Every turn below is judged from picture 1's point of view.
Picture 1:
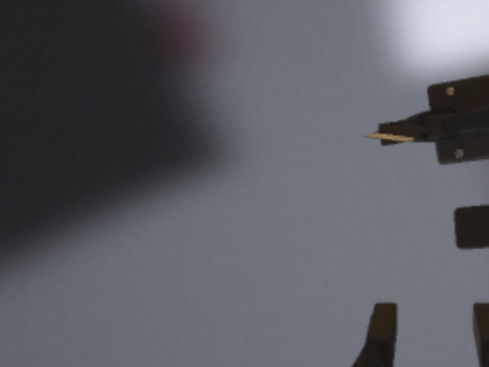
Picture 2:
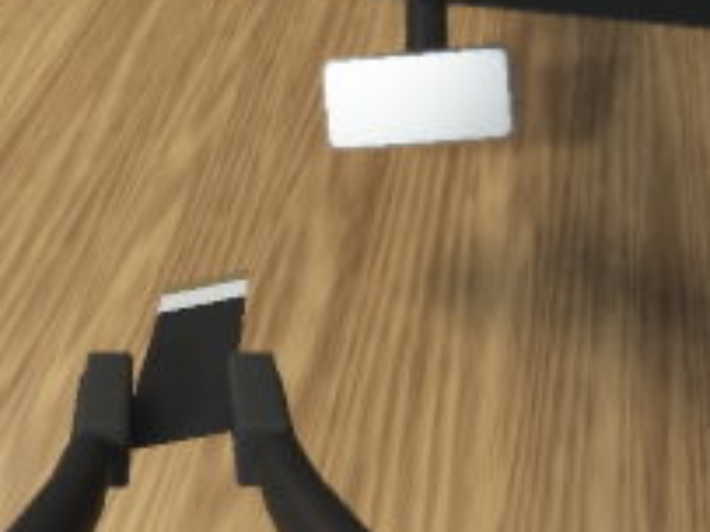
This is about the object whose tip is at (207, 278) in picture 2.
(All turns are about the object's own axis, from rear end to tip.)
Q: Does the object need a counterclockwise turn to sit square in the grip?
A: yes
